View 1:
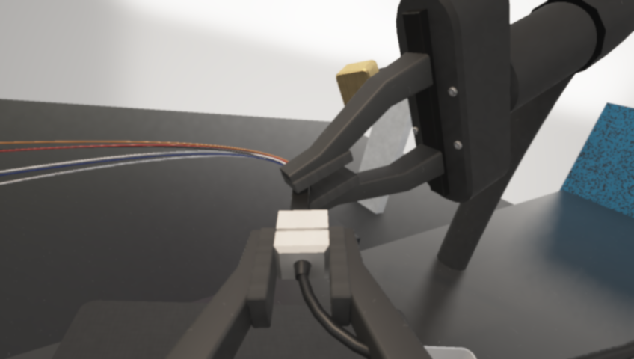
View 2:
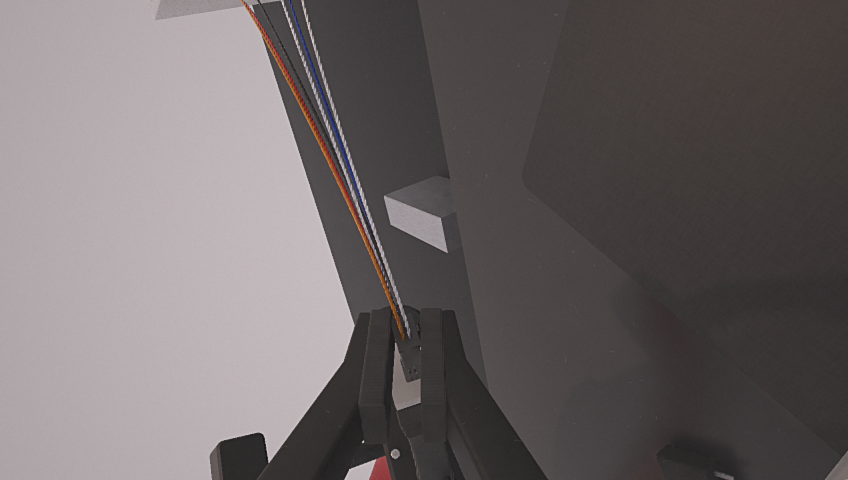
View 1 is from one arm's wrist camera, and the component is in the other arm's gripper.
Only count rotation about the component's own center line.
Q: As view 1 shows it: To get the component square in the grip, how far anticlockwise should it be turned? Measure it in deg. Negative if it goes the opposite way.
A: 16.3

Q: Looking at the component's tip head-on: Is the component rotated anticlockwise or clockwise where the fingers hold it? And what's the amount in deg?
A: Clockwise, 16.3°

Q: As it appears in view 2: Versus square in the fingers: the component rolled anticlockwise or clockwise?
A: Anticlockwise

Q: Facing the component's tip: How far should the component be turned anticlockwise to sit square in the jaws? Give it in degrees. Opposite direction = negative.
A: 16.3
